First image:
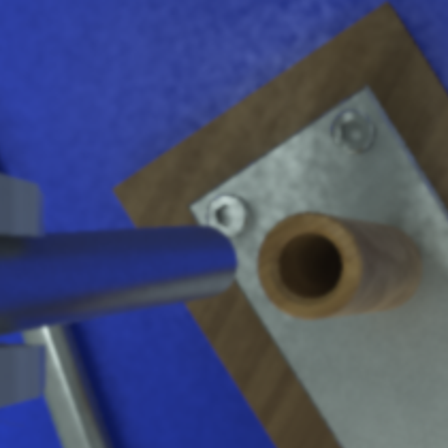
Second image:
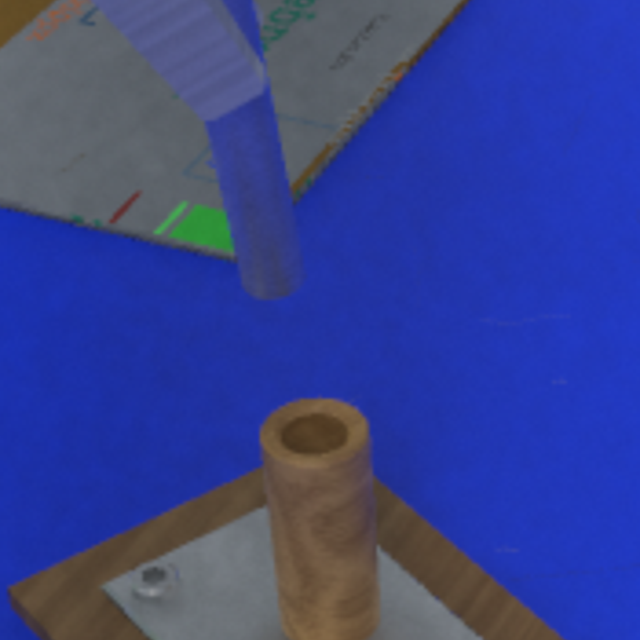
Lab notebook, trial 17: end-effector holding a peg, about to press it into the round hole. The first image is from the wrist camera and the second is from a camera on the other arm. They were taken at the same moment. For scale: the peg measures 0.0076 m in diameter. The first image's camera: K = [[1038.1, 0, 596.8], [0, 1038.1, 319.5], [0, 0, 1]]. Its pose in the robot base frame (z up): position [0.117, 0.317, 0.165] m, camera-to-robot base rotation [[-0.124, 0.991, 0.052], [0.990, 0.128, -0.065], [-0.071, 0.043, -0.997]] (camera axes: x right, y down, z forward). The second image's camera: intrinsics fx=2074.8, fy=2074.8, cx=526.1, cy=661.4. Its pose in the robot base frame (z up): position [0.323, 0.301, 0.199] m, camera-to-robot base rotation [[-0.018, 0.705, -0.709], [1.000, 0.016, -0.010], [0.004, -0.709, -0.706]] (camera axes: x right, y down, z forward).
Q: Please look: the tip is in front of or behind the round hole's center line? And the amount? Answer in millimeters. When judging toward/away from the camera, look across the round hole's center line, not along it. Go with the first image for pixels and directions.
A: 3 mm behind
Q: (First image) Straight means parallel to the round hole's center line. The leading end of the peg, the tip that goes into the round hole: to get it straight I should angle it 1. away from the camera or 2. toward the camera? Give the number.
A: 1
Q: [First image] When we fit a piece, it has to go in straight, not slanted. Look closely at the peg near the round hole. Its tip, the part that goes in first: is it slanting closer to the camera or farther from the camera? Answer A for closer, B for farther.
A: A
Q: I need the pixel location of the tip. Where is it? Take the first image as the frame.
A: (203, 261)
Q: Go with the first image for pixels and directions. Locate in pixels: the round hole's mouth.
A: (308, 265)
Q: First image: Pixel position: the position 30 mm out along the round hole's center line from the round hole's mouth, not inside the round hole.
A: (199, 263)
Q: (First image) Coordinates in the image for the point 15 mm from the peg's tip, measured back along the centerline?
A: (115, 271)
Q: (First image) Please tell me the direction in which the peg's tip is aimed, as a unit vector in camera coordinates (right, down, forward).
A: [0.16, -0.12, 0.98]
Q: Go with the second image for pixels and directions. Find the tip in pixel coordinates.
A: (274, 278)
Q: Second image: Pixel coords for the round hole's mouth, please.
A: (314, 429)
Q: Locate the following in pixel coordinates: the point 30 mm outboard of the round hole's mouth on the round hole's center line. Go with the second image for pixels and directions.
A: (296, 221)
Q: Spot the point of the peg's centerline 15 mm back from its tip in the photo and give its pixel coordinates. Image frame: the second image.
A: (251, 171)
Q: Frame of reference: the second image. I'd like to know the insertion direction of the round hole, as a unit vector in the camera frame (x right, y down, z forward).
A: [0.00, 0.71, 0.71]
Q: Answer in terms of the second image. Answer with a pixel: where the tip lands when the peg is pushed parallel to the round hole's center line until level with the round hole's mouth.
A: (288, 429)
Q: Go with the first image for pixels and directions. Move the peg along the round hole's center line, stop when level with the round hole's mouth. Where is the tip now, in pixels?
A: (283, 263)
